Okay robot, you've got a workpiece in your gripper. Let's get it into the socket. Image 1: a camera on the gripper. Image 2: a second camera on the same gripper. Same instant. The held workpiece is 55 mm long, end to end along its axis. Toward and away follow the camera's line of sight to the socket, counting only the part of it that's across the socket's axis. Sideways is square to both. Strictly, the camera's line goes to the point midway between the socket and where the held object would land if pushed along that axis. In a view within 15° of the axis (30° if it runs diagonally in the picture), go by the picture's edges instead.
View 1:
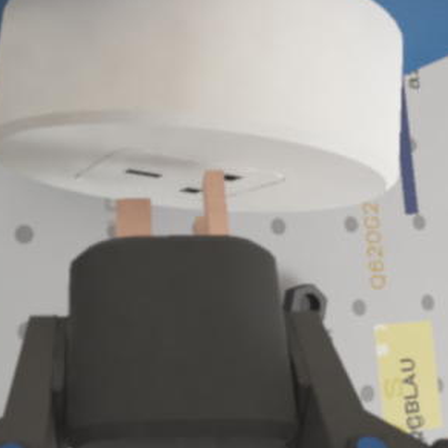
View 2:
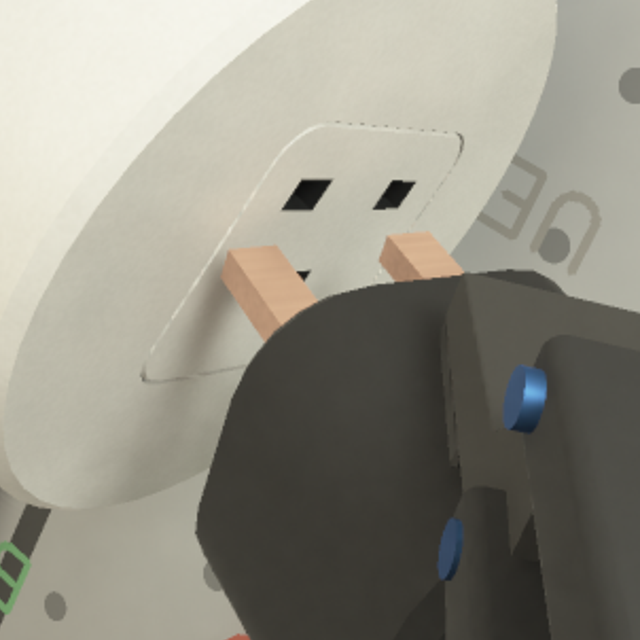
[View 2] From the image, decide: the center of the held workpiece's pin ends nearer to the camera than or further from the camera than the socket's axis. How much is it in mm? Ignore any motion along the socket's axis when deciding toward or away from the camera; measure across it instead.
nearer, 4.6 mm

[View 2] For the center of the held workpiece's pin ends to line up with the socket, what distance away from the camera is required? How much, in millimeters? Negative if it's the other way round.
+4.6

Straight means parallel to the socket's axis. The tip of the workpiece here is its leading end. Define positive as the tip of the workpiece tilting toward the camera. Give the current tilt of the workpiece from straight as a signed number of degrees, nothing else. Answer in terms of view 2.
-18.5

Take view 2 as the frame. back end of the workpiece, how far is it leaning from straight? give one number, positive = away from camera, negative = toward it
-18.5°

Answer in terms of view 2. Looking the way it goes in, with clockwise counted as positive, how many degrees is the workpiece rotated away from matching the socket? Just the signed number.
-18.5

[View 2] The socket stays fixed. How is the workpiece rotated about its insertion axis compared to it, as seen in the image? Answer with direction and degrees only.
counterclockwise 18.5 degrees

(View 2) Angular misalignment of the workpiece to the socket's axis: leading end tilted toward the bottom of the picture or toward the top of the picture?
up

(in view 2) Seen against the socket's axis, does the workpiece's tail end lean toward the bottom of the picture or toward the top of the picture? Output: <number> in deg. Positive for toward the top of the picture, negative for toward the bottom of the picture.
-7.1
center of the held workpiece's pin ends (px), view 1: (165,200)
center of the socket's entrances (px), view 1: (172,178)
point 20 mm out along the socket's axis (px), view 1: (164,261)
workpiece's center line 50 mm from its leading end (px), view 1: (177,428)
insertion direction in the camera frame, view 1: [0.11, -0.98, 0.19]
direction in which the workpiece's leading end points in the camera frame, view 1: [-0.02, -0.87, 0.49]
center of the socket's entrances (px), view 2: (314,252)
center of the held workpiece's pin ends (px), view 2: (307,312)
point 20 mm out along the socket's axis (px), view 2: (422,355)
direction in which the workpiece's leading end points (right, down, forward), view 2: [-0.49, -0.56, 0.67]
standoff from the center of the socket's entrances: 6.8 mm
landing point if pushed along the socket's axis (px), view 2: (271,276)
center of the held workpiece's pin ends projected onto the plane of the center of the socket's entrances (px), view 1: (168,171)
